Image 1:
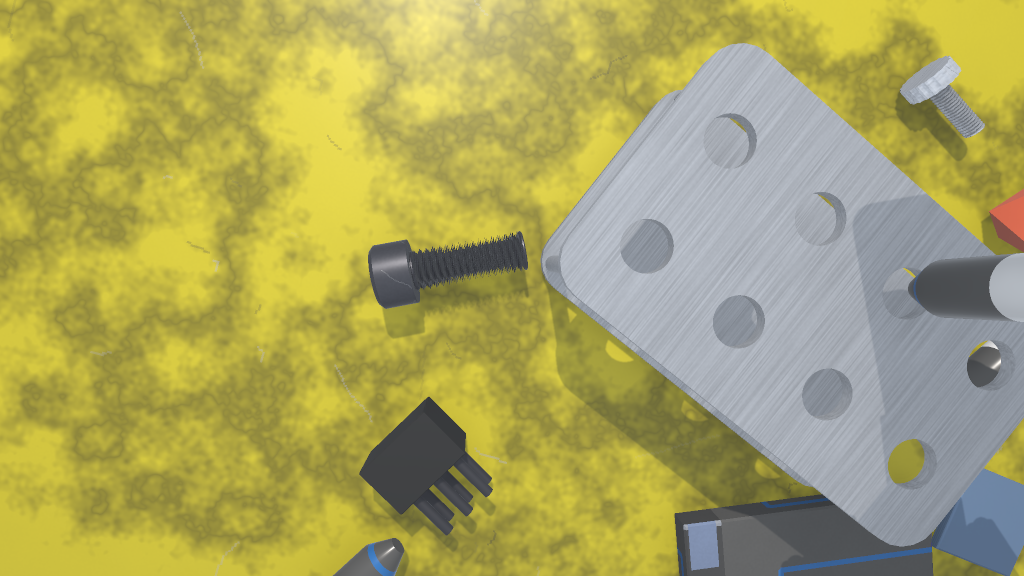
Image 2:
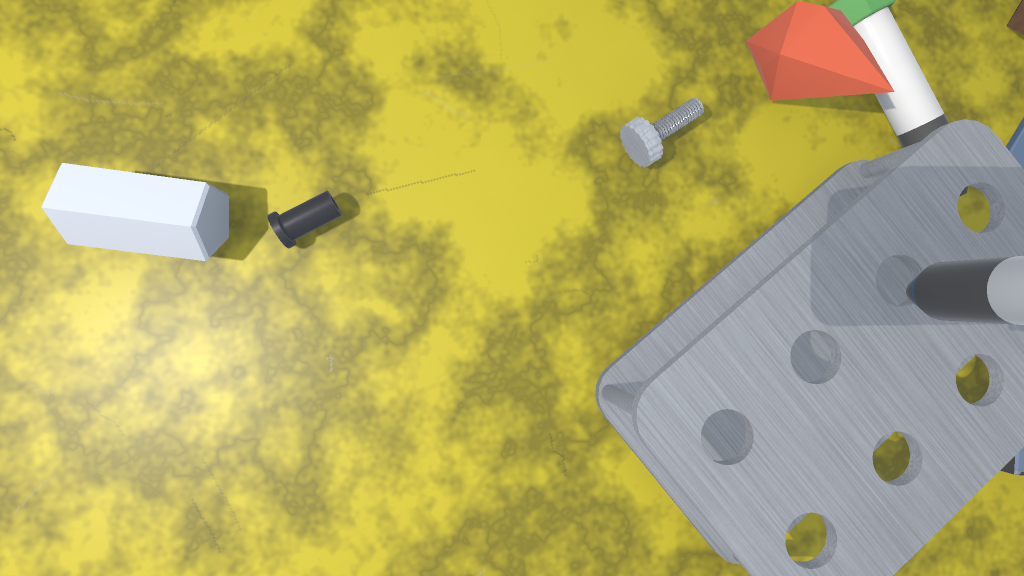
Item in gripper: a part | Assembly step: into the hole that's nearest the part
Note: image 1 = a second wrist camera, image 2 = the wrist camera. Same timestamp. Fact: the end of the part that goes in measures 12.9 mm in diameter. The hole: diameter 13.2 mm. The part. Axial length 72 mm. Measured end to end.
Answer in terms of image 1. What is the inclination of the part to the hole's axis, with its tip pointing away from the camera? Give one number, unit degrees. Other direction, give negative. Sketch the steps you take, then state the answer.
If it were straight, the part would be seen about 41° from end-on
It's seen about 38° from end-on
Its rear end leans 41 - 38 = 3° closer to the camera, so its tip points farther from the camera
Answer: +3
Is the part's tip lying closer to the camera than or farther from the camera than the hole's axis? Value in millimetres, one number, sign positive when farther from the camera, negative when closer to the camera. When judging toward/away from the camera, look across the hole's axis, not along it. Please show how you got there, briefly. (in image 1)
Image 1: tip at (919, 288), hole at (907, 293)
Image 2: tip at (917, 291), hole at (900, 280)
Let g be the gap along the axis, d the offset away from image 1's camera, and s the offset downward in image 1
s ≈ -1.3 mm
In image 1 it looks 2.0 mm out along the axis: 0.65 g + 0.76 d = 2.0
In image 2 it looks 2.8 mm across the axis (down is positive): -0.93 d + 0.37 s = 2.8
Solving: g = 7.2 mm, d = -3.5 mm
Answer: -3.5
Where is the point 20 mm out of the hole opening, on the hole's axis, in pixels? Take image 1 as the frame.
(982, 300)
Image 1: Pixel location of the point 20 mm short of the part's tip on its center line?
(996, 287)
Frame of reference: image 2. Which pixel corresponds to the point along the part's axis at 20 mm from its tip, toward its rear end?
(994, 290)
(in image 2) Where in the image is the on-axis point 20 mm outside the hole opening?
(976, 274)
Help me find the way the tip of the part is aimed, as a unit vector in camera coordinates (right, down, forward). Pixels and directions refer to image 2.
[-0.01, 0.01, 1.00]
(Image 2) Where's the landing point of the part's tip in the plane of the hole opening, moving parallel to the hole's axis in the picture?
(892, 292)
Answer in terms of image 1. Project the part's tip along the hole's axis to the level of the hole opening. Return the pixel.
(894, 287)
